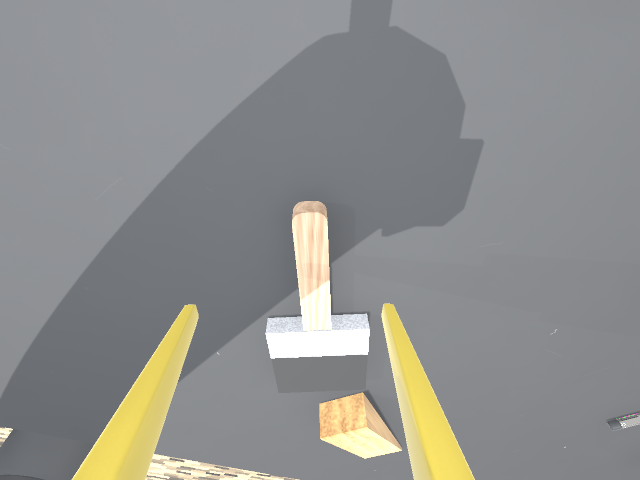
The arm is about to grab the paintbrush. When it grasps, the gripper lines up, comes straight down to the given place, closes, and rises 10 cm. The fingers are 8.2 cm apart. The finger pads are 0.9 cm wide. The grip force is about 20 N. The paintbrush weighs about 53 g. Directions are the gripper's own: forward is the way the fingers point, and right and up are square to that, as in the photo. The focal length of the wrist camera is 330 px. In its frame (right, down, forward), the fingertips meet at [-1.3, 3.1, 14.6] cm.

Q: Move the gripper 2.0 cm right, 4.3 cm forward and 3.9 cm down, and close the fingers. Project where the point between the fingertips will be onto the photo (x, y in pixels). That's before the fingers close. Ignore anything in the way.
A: [328, 301]

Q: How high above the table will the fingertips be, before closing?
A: 0.7 cm

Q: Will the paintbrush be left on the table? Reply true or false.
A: false
